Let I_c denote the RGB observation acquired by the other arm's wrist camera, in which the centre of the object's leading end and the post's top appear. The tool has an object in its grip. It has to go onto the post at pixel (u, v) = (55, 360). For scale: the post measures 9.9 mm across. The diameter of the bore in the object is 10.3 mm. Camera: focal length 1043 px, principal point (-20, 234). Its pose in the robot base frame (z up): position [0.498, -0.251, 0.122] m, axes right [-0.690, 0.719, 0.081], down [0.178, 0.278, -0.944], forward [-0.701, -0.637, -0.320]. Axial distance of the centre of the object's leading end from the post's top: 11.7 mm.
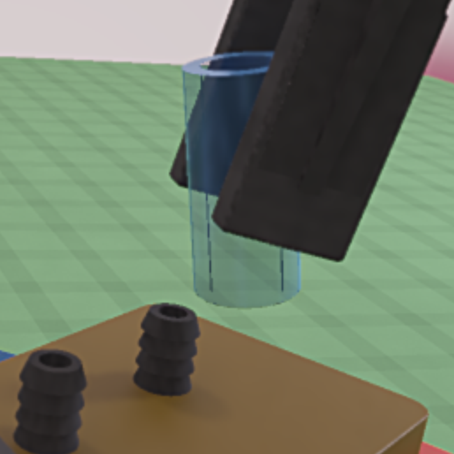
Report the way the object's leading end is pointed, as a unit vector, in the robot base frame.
[-0.14, 0.13, -0.98]
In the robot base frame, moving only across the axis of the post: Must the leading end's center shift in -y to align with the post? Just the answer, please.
yes
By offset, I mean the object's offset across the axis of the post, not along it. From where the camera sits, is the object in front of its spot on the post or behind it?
behind
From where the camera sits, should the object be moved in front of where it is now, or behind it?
in front
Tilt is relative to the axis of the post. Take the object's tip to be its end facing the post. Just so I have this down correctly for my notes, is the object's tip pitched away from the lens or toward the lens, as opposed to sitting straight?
Away
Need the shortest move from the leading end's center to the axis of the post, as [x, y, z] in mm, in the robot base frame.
[21.9, -16.4, 0.0]
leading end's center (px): (246, 288)
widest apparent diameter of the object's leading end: 106 px
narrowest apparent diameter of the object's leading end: 41 px
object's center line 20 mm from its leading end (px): (242, 155)
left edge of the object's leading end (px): (193, 289)
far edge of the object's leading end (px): (245, 268)
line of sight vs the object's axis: 66.8°
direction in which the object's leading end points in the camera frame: [0.12, 0.94, 0.33]
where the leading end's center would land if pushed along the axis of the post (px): (233, 360)
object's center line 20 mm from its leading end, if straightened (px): (270, 154)
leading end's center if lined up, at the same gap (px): (64, 285)
